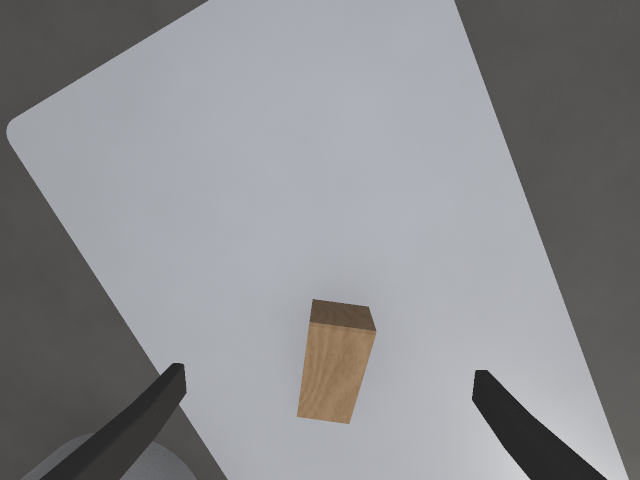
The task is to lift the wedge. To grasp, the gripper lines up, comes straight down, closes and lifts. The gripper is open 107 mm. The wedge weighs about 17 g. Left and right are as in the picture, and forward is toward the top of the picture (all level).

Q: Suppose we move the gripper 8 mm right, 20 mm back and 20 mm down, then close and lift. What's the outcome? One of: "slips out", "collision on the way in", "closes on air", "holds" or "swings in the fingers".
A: closes on air

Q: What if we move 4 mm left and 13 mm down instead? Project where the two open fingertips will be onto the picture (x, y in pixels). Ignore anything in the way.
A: (190, 358) and (448, 364)
